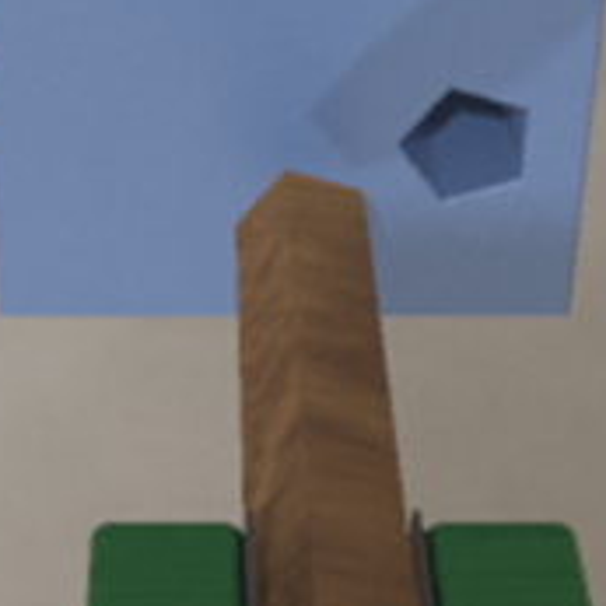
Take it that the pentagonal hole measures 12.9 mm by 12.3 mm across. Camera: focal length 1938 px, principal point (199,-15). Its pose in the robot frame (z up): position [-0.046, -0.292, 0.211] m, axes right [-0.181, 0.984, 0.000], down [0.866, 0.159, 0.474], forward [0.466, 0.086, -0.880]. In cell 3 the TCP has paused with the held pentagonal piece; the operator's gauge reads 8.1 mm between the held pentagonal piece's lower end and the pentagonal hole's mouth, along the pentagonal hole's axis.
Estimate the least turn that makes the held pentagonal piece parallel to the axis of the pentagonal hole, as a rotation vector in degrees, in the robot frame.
[0, 0, 0]

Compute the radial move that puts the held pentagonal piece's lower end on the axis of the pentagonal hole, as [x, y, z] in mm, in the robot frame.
[-6.2, 15.2, 0.0]

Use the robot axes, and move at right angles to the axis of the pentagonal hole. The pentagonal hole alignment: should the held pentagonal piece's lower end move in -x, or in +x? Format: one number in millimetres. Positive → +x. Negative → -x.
-6

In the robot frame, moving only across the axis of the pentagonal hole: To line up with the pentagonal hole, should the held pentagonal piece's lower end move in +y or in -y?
+y

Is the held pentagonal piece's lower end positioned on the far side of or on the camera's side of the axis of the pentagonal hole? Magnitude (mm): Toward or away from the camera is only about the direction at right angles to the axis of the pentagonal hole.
Far side, 1 mm

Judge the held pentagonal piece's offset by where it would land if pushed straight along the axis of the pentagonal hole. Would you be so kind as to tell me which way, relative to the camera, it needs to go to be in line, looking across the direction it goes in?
Toward the camera

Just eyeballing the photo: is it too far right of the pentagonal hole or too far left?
It's too far left.

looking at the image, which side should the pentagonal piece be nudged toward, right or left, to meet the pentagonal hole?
right
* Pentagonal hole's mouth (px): (468,146)
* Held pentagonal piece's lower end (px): (305,224)
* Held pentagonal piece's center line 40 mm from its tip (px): (330,533)
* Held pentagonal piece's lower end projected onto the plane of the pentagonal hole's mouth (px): (301,176)
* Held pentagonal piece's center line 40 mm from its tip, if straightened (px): (330,533)
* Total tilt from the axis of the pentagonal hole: 0°
